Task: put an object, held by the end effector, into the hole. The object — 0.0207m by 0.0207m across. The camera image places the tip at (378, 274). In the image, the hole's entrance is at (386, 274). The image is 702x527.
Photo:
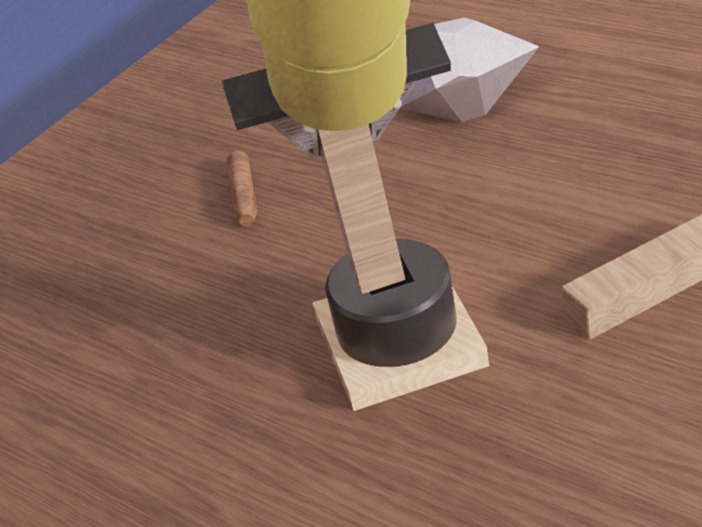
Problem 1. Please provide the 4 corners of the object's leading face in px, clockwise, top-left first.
(353, 268), (392, 255), (403, 280), (363, 293)

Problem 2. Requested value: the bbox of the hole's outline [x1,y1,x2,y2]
[358, 254, 414, 295]

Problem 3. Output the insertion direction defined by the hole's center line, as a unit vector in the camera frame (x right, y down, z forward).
[0.17, 0.76, 0.63]

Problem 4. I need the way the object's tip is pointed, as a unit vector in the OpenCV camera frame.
[0.21, 0.75, 0.63]

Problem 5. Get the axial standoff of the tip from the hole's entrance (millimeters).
15.3

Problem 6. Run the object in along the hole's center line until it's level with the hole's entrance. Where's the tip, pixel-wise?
(383, 298)

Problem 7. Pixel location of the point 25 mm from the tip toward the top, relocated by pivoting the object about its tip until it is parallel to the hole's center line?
(369, 232)

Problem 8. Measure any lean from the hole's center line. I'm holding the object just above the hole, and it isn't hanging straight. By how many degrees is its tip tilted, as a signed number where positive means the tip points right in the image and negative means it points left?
2°

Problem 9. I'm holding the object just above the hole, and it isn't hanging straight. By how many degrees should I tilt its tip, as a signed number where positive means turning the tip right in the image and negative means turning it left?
-2°

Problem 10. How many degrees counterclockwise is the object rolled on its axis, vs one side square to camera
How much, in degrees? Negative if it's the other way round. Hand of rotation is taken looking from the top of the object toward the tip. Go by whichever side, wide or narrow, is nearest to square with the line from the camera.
6

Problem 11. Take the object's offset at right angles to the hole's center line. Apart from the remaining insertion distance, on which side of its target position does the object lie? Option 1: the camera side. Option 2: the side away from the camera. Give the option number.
1

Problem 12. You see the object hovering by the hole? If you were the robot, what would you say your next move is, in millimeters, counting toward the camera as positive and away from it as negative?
-16.6 mm
